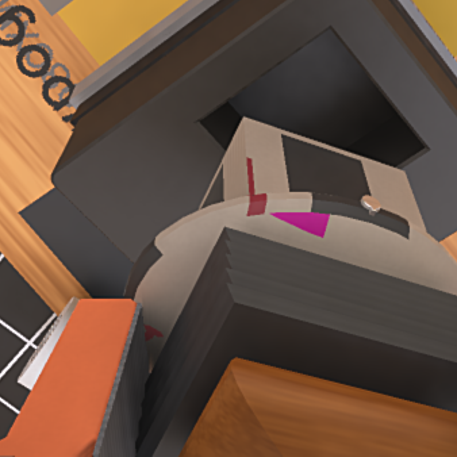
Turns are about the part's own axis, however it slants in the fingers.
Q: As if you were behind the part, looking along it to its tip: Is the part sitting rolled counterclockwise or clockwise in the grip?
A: clockwise

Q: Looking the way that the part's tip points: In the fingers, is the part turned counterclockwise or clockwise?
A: clockwise

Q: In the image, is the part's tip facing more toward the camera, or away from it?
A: away

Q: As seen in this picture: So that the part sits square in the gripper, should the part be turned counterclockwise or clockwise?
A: counterclockwise

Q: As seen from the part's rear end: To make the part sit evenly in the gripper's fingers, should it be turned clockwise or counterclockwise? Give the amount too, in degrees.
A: counterclockwise, 25°
